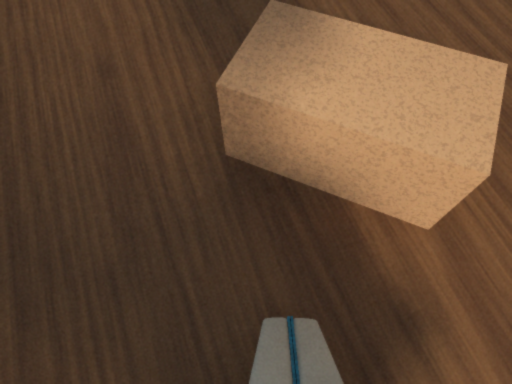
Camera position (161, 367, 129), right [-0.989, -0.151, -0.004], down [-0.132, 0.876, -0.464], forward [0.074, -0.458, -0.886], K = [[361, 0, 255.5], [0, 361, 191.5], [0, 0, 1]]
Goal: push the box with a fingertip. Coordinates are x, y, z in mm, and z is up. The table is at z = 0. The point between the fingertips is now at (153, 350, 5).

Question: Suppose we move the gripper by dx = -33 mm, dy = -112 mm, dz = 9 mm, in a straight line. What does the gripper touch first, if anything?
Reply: The box

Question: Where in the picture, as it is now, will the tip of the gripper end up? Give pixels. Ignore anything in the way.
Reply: (393, 66)

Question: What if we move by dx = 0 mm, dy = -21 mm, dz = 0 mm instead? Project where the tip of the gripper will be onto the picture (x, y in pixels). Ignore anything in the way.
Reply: (296, 263)

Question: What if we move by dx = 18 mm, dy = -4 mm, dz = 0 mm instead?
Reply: (238, 304)

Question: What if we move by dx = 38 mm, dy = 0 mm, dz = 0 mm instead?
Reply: (175, 308)
